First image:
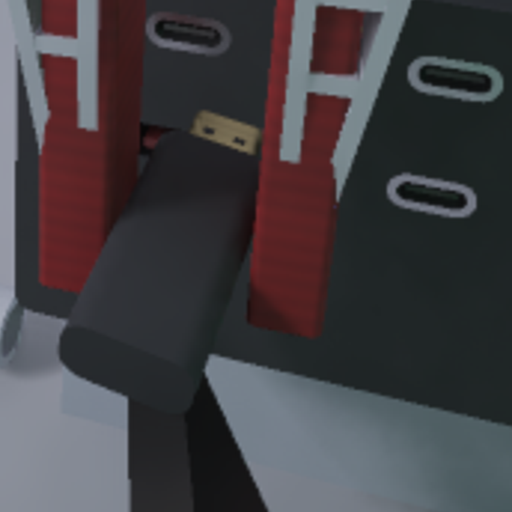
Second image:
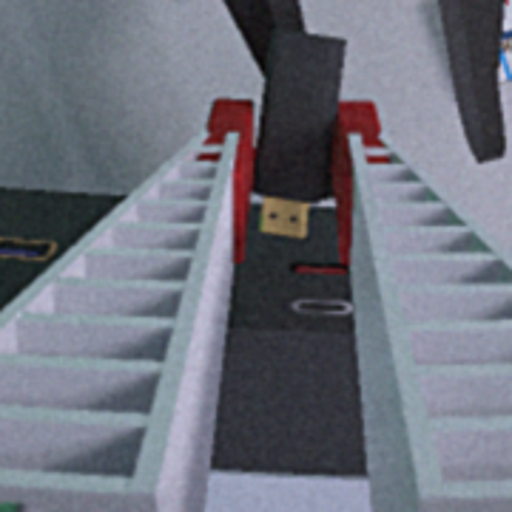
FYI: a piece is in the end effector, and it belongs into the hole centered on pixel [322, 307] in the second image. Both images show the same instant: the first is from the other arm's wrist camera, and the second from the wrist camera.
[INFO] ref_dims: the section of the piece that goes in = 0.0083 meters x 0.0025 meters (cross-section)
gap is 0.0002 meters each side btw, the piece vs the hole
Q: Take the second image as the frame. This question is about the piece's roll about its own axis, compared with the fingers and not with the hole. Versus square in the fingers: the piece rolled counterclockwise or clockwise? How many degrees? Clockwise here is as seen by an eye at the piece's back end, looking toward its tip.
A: clockwise, 7°
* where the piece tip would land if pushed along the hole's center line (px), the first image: (246, 74)
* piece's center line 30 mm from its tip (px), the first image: (145, 322)

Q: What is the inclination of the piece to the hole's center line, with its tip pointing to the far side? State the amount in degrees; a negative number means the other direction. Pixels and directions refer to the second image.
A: -6

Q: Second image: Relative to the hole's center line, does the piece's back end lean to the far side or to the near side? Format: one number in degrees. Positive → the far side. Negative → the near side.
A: 6
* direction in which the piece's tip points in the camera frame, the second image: [-0.13, 0.98, 0.13]
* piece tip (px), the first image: (229, 126)
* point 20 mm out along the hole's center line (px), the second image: (328, 202)

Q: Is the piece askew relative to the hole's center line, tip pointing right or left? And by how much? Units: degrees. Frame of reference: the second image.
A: left, 5°

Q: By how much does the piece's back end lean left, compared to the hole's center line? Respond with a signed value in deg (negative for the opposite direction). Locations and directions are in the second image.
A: -5
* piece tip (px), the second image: (281, 233)

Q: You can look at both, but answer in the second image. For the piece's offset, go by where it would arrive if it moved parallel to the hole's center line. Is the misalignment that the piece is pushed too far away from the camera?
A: Yes
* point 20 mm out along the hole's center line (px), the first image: (150, 118)

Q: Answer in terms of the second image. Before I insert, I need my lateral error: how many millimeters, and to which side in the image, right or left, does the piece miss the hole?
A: 7.8 mm, left

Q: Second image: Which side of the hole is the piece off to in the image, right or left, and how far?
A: Left, 7.8 mm
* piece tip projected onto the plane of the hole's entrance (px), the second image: (279, 294)
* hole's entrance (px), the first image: (187, 33)
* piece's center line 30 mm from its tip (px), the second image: (304, 67)

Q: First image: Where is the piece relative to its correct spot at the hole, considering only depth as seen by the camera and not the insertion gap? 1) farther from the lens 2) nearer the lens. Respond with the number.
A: 1

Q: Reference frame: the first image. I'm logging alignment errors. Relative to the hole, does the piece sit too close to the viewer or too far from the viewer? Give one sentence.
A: It sits too far from the viewer.
